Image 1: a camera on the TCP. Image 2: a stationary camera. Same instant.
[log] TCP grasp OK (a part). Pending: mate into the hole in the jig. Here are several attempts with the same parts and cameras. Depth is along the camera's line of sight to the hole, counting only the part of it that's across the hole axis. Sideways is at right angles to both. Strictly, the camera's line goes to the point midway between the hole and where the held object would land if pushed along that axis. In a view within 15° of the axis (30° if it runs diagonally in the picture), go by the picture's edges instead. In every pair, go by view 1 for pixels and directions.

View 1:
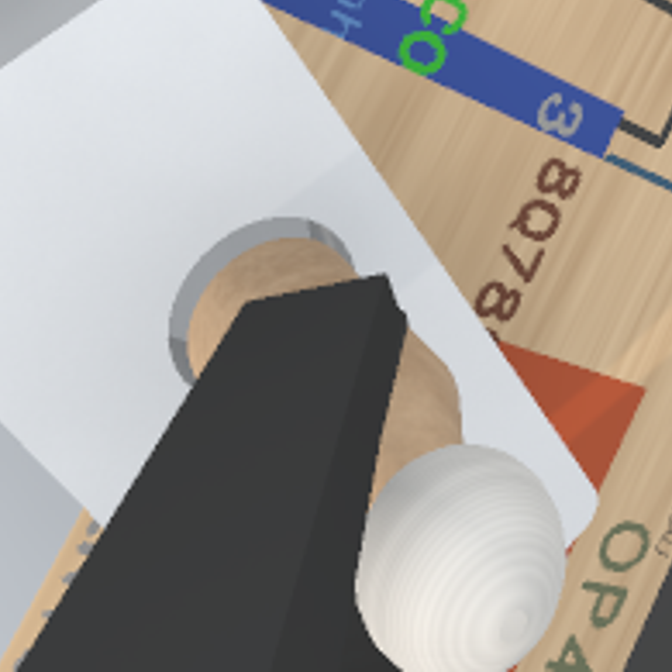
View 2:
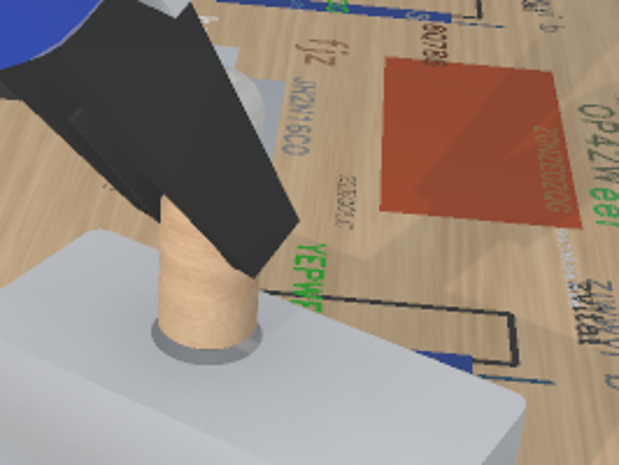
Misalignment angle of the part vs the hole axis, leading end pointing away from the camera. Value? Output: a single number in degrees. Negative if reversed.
0
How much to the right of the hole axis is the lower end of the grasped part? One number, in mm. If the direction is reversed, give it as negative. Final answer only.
0.0
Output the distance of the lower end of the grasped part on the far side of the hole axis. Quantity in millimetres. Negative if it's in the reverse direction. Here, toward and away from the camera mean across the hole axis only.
0.0
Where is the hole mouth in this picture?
[266, 309]
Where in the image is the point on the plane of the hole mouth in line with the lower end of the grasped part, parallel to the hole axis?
[266, 309]

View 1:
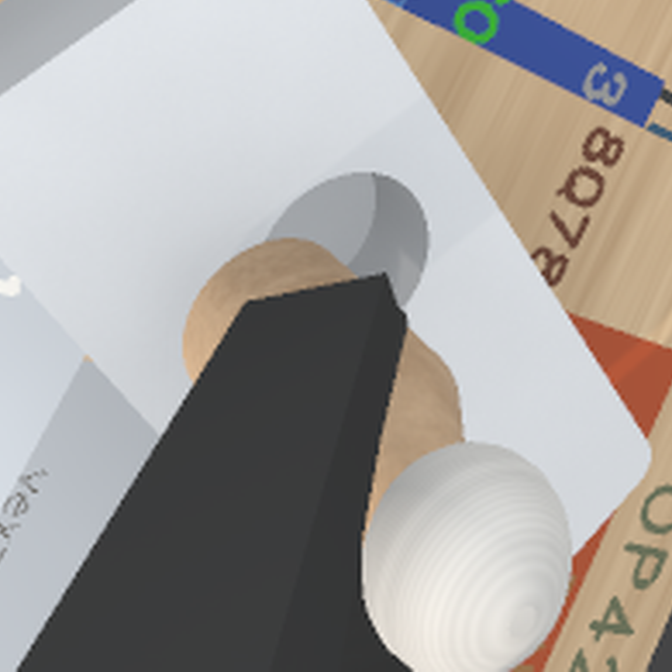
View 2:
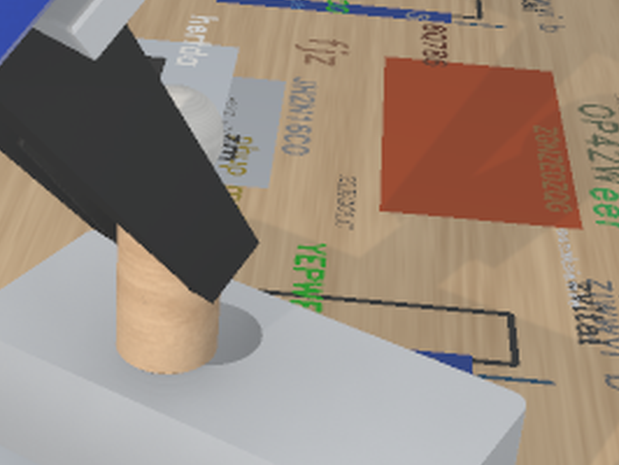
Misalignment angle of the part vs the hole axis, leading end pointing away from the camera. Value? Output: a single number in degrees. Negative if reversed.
-1
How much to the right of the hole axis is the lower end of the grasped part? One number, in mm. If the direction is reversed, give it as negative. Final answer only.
-10.4
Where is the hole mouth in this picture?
[345, 262]
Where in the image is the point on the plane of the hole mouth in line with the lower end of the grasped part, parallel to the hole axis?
[262, 313]

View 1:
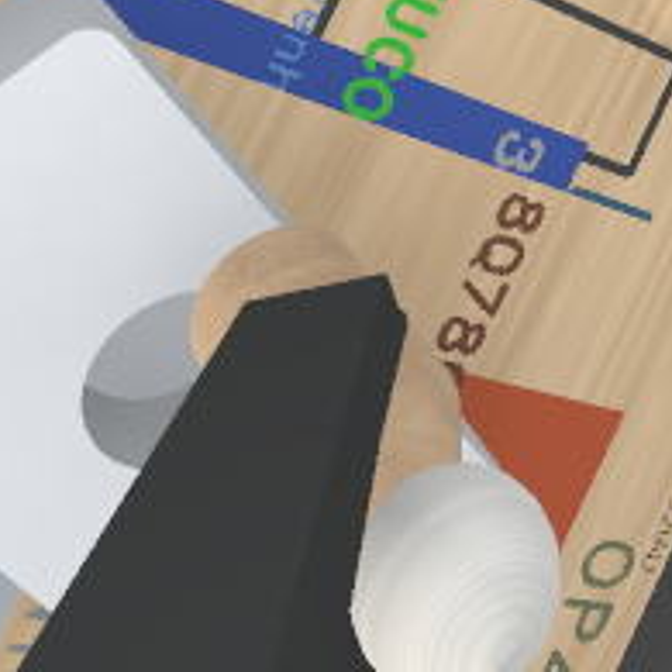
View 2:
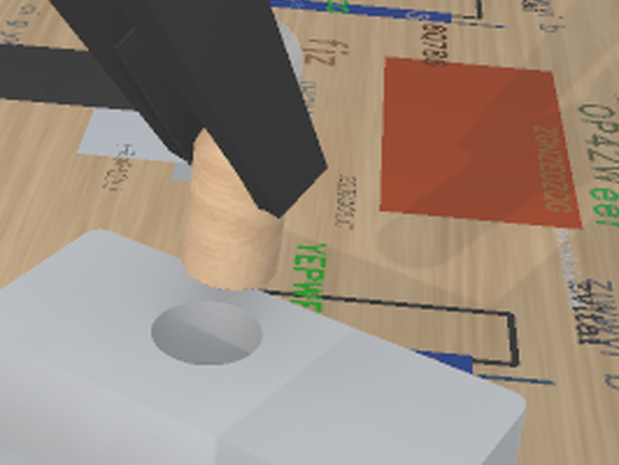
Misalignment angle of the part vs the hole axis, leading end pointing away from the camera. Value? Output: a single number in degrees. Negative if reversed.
-4
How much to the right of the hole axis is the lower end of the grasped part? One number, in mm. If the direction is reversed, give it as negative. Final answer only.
12.5
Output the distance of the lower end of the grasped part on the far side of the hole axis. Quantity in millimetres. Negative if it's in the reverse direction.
-7.4
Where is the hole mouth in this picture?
[183, 380]
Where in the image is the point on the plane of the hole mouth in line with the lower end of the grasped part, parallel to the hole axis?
[260, 274]

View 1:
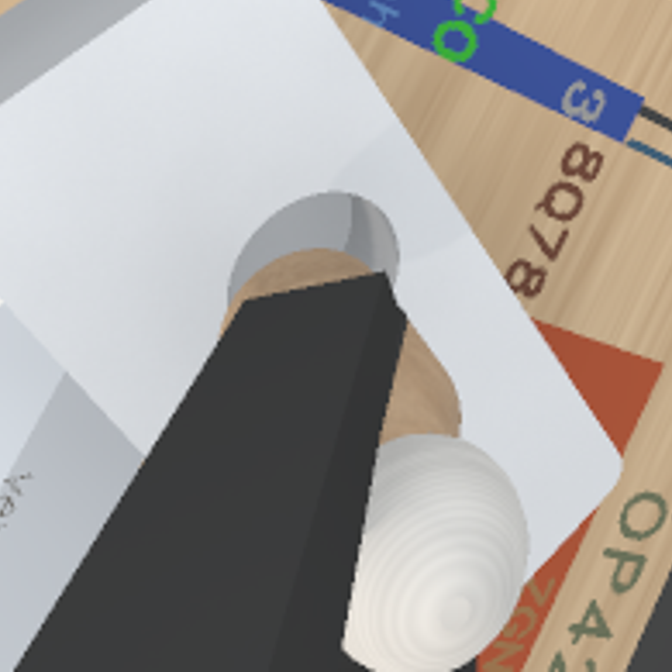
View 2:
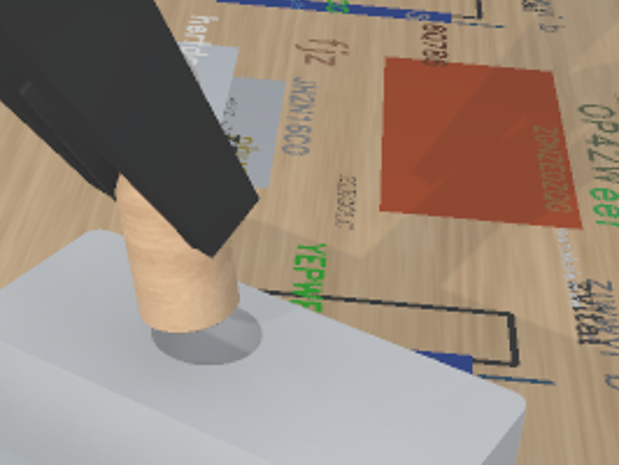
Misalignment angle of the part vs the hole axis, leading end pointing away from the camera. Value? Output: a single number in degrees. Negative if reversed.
9
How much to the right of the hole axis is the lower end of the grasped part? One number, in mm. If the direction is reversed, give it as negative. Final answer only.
-4.7
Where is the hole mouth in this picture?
[316, 279]
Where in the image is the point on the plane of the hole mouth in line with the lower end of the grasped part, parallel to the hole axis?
[280, 299]

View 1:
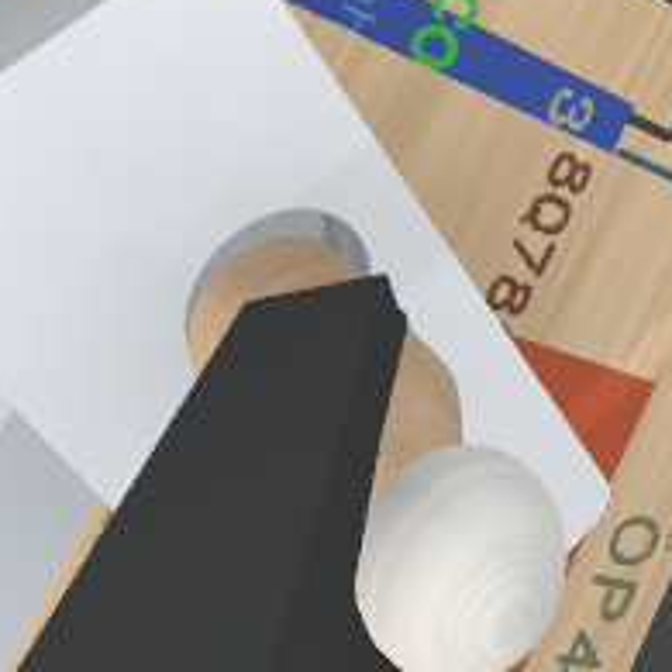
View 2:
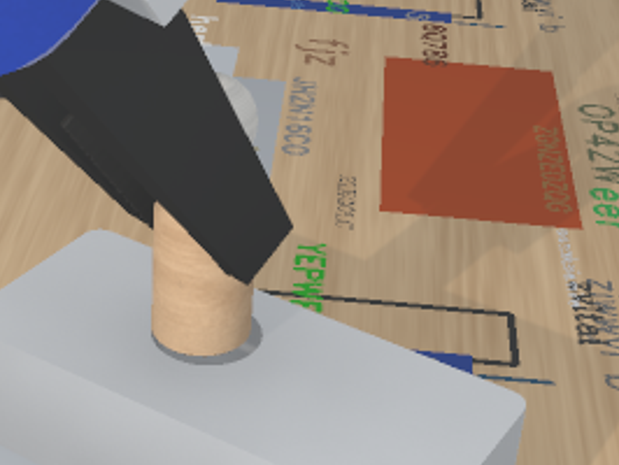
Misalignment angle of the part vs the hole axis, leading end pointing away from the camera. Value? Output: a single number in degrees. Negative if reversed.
0
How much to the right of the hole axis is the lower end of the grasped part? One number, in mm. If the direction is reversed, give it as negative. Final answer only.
-1.9
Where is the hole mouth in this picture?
[282, 301]
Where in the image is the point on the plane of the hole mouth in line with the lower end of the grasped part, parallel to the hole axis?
[267, 311]

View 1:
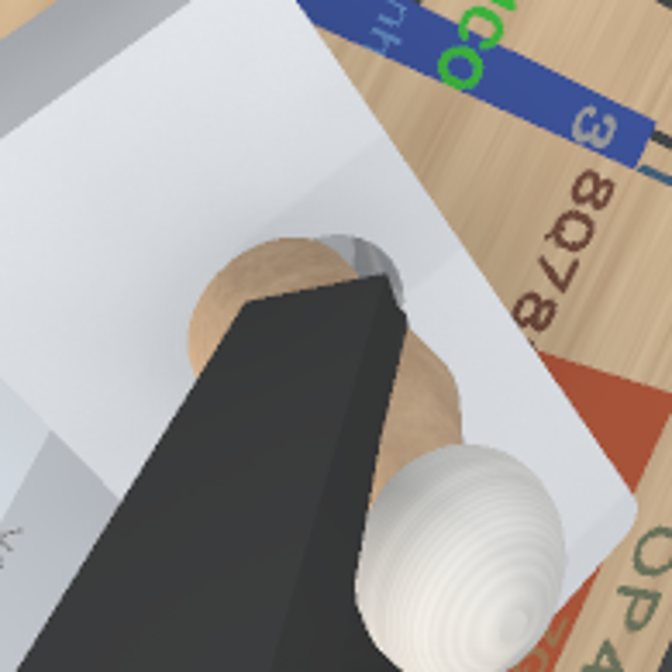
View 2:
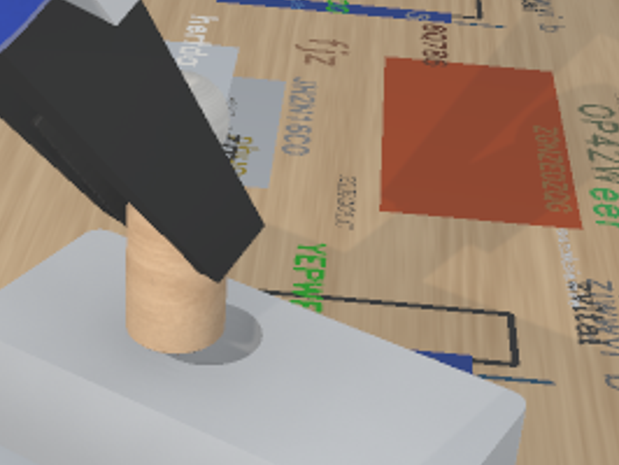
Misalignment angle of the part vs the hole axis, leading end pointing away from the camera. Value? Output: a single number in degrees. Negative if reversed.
0
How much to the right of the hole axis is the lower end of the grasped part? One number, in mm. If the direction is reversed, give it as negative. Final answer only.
-3.2
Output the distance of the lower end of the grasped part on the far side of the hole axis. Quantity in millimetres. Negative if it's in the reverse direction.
-5.6
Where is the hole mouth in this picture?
[317, 326]
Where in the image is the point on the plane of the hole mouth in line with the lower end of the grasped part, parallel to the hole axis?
[270, 315]
